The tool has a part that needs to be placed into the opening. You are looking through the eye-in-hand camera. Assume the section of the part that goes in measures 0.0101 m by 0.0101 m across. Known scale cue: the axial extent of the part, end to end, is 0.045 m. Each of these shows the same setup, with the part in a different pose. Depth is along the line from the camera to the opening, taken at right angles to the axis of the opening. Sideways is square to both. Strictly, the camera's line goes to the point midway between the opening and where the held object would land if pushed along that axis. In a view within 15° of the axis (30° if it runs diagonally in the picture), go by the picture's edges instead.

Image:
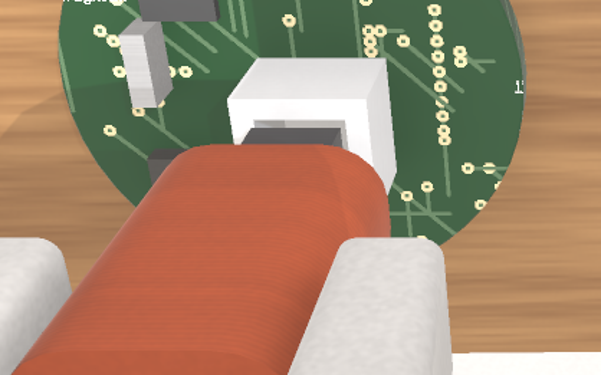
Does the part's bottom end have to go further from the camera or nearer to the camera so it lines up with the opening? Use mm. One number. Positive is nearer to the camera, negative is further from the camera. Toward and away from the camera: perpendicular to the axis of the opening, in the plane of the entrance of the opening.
0
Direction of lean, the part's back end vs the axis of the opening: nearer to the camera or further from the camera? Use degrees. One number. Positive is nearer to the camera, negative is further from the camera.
0
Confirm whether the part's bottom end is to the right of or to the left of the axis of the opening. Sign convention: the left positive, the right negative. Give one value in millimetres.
0
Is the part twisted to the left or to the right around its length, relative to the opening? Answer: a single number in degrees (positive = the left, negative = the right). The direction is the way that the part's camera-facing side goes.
0
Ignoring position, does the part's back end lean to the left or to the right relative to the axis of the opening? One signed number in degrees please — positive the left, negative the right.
0
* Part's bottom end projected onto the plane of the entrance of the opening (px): [304, 160]

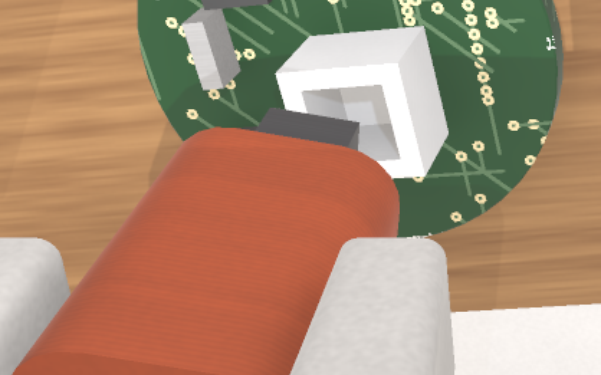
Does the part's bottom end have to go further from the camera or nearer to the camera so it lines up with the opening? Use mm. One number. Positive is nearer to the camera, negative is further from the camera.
-2
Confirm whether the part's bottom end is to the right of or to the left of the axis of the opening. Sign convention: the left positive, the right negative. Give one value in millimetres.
2
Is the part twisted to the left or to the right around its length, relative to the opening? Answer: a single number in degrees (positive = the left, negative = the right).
-18
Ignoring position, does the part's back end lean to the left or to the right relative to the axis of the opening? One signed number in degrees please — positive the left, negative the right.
-5
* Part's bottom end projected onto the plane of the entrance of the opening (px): [347, 106]

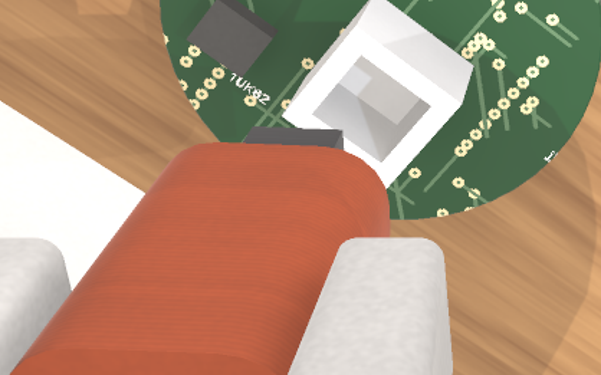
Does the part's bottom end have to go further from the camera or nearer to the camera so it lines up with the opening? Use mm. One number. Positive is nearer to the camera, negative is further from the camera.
5
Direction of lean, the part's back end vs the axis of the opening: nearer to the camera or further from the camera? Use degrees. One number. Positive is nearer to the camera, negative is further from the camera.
0
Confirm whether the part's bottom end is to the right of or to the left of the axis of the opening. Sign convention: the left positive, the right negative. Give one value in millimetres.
4
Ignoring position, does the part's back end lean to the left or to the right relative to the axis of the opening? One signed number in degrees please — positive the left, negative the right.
0
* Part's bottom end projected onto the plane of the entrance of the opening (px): [323, 125]

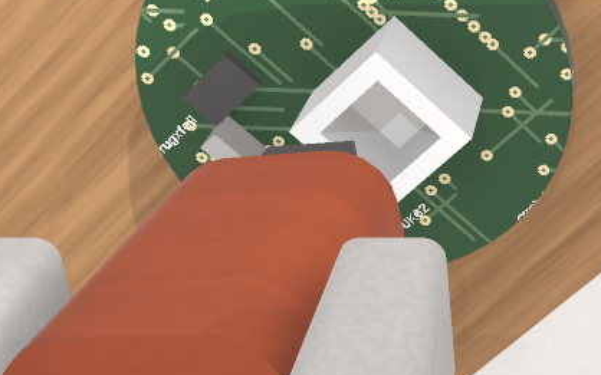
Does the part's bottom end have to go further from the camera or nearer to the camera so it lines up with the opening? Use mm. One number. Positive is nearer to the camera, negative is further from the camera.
4
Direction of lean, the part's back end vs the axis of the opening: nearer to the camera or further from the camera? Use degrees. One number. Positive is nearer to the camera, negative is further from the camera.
2
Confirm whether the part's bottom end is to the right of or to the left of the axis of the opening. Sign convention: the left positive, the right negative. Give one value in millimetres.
4
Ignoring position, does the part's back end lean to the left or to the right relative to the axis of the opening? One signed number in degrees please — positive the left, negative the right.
4
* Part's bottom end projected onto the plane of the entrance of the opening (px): [338, 145]

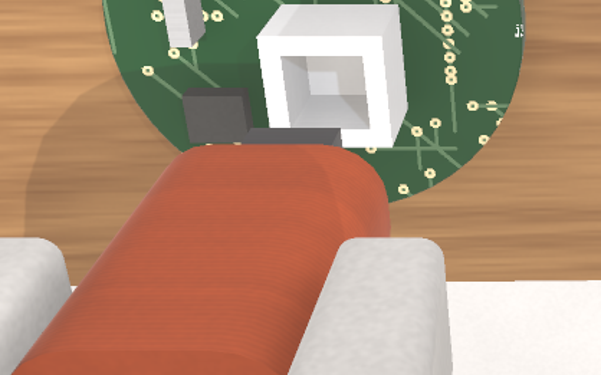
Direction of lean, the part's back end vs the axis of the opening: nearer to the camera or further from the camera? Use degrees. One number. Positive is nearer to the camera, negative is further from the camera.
0
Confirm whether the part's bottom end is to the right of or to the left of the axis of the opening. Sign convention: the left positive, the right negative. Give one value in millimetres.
-2
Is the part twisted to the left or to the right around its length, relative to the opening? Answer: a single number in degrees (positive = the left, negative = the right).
0
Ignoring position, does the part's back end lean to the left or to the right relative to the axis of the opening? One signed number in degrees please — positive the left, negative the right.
0
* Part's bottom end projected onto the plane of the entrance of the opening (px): [338, 97]

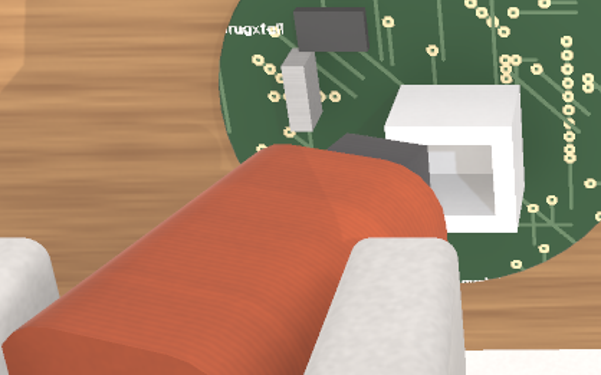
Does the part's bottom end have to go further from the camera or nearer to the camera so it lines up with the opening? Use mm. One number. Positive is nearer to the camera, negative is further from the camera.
-6
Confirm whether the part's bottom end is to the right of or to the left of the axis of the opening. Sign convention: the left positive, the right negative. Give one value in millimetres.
7
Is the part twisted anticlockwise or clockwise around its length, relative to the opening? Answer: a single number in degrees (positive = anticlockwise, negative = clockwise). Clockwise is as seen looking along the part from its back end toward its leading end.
0
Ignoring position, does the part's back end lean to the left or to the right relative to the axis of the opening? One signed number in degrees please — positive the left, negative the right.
17
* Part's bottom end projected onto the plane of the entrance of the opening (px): [411, 124]

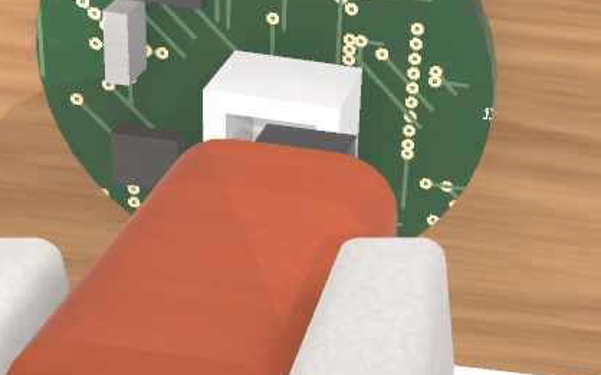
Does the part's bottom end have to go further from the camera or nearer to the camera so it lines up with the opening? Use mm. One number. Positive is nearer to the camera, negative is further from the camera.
-4
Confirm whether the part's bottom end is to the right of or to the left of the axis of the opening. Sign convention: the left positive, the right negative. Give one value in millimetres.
-5
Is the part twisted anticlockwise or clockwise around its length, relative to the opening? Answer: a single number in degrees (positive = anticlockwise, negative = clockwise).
1
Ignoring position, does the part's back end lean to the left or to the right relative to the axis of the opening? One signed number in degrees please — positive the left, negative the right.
1
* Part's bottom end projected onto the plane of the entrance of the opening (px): [319, 152]

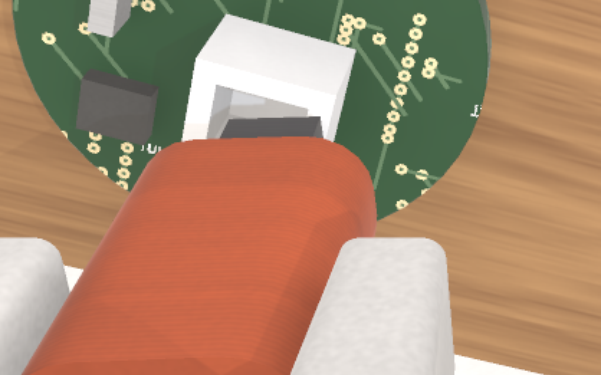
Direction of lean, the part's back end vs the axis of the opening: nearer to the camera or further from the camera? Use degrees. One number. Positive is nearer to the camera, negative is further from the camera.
2
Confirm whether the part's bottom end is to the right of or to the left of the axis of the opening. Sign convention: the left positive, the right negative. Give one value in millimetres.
-4
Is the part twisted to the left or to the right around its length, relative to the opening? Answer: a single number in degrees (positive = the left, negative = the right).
18
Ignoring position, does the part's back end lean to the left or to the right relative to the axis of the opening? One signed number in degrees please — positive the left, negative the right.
-2
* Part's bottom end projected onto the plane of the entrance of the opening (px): [285, 145]
